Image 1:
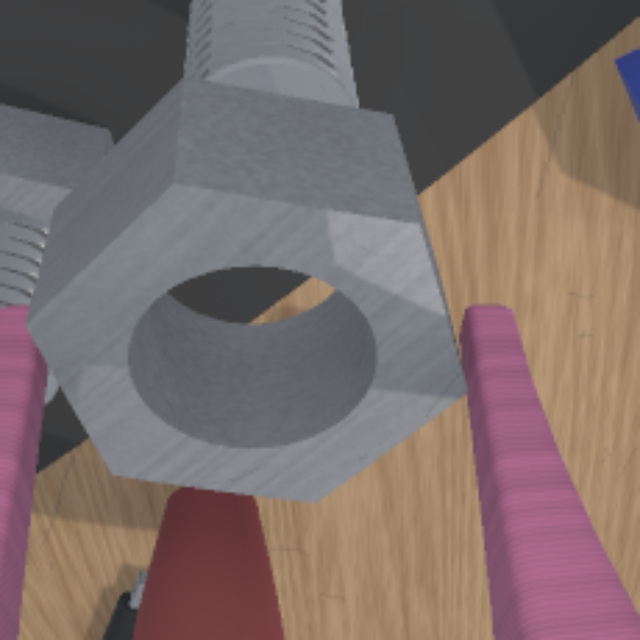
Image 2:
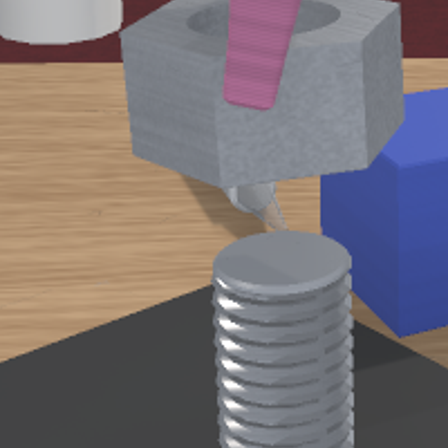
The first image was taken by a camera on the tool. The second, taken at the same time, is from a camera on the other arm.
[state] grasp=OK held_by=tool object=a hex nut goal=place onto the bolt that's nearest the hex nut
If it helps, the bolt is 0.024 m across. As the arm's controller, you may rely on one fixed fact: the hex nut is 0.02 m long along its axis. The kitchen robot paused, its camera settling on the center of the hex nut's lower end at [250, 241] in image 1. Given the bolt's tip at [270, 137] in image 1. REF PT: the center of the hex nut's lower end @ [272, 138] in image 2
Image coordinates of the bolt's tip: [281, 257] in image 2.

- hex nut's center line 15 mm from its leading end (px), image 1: [252, 328]
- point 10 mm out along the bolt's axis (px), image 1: [272, 181]
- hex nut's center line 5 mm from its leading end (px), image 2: [270, 109]
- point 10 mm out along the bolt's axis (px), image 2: [279, 202]
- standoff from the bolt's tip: 22.4 mm
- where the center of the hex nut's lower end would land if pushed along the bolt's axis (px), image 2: [277, 263]
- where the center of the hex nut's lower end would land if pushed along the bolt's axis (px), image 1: [249, 134]
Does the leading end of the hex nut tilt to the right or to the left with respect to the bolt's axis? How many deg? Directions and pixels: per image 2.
2° right
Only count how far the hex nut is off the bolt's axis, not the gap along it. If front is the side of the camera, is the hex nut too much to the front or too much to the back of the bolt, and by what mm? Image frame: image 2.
Too much to the front, 2.6 mm.
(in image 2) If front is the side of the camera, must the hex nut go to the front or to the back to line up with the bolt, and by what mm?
To the back, 2.6 mm.
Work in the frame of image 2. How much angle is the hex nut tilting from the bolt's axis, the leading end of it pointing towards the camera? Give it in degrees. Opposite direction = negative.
1
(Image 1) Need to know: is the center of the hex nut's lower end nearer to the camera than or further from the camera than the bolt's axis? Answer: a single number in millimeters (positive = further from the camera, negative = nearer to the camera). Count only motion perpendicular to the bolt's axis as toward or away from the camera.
-0.5
